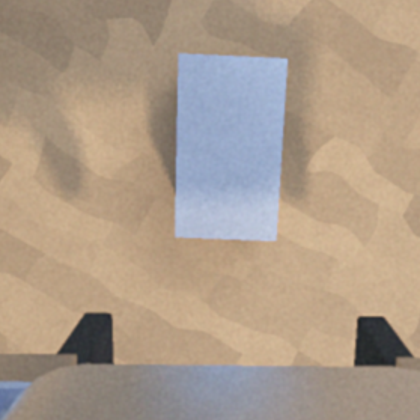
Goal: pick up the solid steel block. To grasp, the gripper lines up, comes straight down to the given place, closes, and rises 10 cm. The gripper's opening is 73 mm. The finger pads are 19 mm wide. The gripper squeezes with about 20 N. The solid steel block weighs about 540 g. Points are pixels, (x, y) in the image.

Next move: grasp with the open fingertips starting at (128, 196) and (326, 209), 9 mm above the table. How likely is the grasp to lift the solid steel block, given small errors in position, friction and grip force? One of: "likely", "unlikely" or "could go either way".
likely
